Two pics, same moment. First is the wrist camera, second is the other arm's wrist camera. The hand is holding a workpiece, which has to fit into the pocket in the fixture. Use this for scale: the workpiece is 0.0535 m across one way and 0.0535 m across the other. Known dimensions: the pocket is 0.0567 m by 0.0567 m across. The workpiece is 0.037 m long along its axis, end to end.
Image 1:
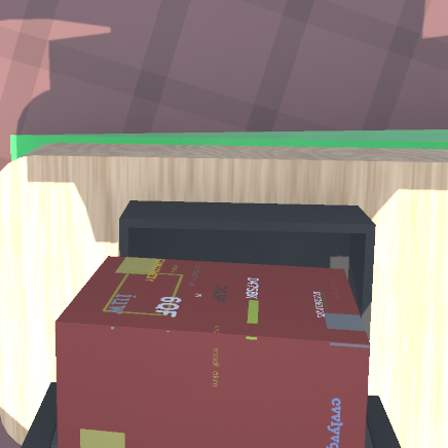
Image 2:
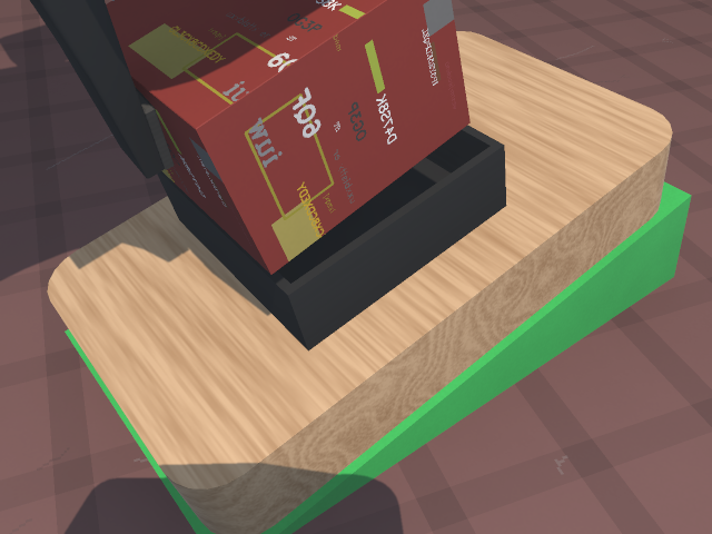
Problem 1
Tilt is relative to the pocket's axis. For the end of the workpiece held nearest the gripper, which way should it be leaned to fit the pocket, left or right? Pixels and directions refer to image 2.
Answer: right
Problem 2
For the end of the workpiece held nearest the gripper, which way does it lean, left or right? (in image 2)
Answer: left
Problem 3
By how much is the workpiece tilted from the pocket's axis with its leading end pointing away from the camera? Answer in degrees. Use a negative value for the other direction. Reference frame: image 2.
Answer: 1.9
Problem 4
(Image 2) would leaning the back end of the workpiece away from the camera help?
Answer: yes
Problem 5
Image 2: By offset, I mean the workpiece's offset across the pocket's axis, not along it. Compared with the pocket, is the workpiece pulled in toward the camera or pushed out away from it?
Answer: Pulled in
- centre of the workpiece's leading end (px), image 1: [220, 372]
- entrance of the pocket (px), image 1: [243, 342]
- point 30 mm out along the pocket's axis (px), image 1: [249, 411]
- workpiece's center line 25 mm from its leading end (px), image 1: [210, 436]
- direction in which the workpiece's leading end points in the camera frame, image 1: [0.15, -0.14, 0.98]
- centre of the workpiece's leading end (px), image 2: [301, 143]
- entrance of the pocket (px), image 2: [319, 156]
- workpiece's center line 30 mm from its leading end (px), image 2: [256, 27]
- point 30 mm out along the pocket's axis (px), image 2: [290, 45]
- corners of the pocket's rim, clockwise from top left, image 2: [165, 166], [341, 62], [490, 145], [290, 283]
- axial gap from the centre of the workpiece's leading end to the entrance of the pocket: 9.2 mm
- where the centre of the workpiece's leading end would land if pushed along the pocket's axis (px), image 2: [309, 173]
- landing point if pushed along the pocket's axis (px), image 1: [220, 354]
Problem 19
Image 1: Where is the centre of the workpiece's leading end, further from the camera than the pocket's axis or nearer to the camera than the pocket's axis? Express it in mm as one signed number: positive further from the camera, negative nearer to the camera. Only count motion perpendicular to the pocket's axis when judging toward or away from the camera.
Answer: 3.0
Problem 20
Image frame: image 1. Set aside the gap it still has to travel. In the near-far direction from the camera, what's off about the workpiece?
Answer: It's too far from the camera.
